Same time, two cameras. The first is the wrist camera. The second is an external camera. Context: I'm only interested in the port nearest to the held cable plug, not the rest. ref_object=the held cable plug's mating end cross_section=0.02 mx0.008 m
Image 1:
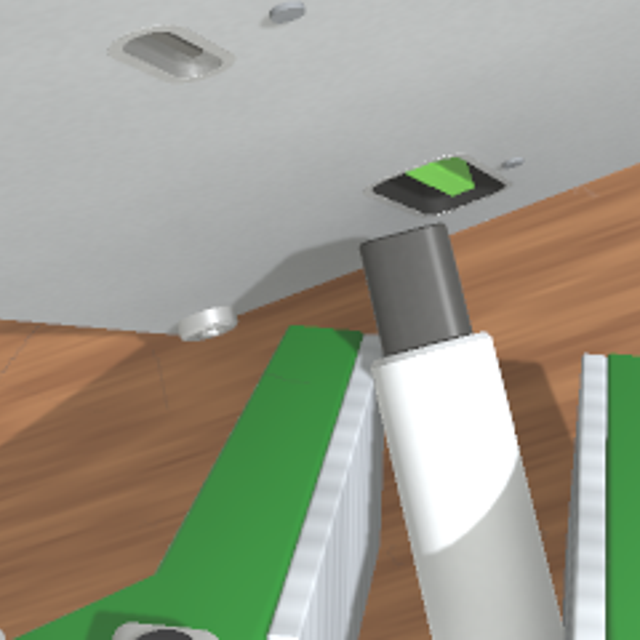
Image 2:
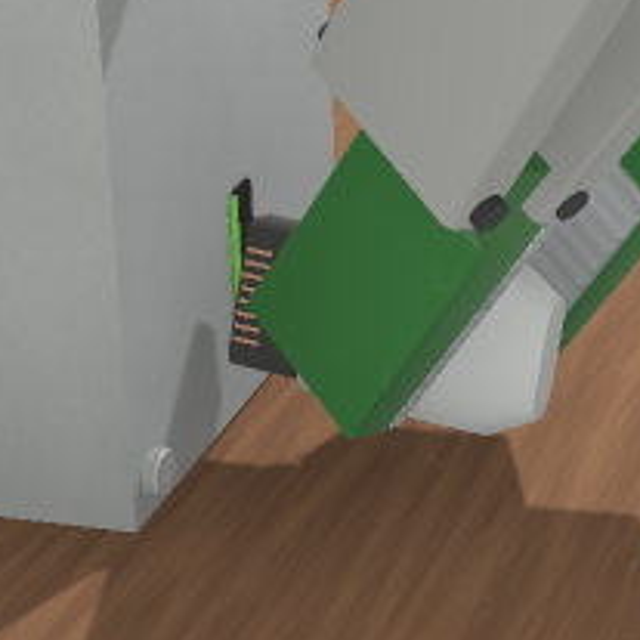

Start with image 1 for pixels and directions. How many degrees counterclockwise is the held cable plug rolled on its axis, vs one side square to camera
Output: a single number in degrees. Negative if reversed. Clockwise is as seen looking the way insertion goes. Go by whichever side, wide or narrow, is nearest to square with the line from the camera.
2
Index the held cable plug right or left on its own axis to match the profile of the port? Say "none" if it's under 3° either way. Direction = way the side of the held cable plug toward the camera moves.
left
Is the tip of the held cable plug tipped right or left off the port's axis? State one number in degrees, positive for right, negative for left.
3
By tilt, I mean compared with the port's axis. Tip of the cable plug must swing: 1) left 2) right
1
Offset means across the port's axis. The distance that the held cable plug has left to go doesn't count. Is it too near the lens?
No
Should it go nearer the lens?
Yes
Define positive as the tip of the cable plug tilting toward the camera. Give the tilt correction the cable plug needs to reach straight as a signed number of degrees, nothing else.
-7
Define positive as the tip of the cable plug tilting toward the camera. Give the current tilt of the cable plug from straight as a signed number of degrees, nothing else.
7
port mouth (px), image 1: (442, 187)
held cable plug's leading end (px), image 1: (406, 240)
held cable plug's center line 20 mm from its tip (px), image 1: (458, 456)
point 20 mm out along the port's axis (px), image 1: (509, 401)
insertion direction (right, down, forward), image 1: [-0.31, -0.89, 0.33]
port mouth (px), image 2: (242, 254)
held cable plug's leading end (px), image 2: (249, 288)
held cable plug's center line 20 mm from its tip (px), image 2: (390, 321)
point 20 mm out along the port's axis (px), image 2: (386, 268)
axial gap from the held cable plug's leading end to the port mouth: 2.9 mm
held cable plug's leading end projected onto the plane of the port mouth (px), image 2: (228, 285)
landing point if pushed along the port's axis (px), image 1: (397, 211)
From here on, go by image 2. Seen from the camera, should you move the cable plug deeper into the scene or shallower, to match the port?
Deeper
